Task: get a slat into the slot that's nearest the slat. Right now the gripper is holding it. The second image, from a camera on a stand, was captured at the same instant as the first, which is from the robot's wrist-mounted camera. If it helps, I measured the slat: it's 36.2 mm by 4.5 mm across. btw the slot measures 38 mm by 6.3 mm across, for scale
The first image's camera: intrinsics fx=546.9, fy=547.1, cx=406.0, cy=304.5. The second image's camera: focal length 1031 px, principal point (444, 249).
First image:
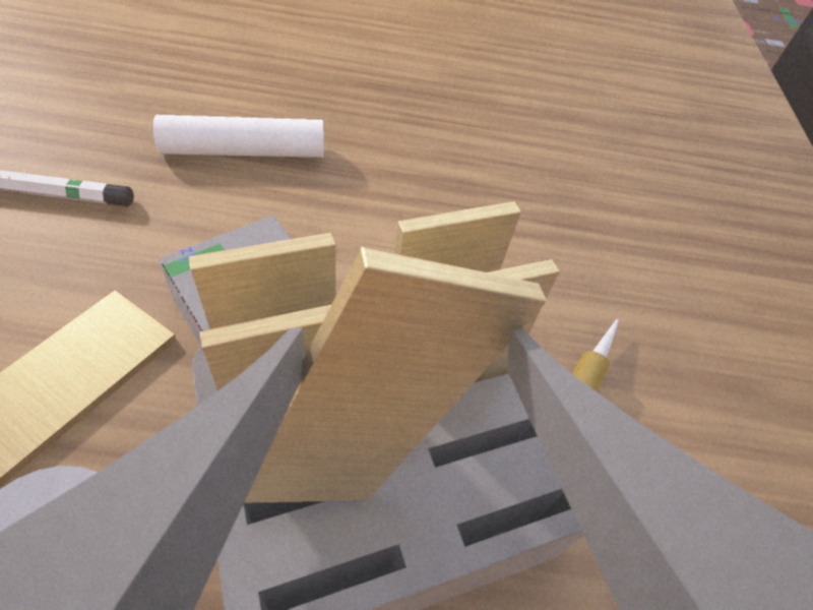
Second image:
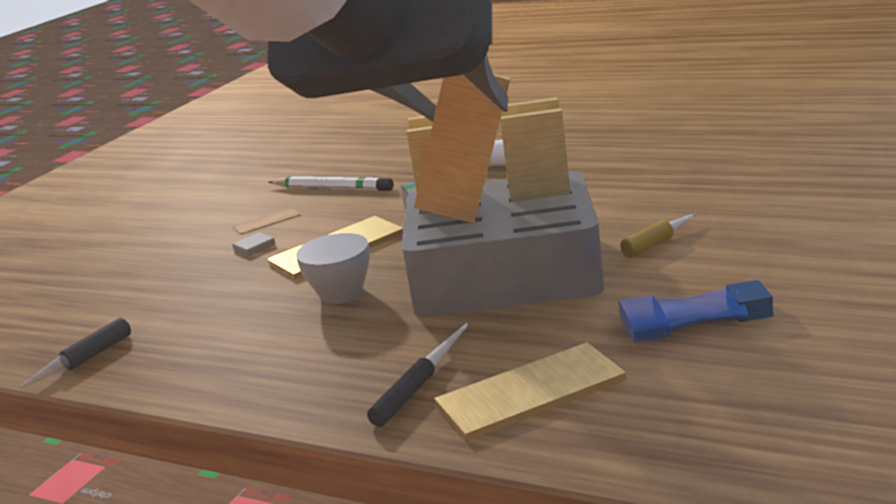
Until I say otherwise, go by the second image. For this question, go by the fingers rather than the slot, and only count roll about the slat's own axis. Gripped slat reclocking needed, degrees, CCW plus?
-12.7°
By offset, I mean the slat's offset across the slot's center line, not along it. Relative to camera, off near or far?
Near
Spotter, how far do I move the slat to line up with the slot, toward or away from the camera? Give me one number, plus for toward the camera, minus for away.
-1.4 mm
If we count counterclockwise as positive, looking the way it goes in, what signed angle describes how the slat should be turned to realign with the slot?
8.6°
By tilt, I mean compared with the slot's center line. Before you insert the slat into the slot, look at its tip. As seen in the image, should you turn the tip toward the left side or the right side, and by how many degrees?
The right side, 20.8 degrees
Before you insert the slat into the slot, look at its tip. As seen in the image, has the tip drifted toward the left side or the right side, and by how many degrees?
The left side, 20.8 degrees
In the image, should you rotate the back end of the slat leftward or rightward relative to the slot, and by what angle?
Leftward, 20.8°
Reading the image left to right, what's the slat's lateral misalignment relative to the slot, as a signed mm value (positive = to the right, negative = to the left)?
-2.4 mm
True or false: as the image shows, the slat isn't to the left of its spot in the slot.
False
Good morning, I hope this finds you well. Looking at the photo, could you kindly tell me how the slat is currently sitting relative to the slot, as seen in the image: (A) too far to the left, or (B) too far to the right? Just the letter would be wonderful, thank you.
A
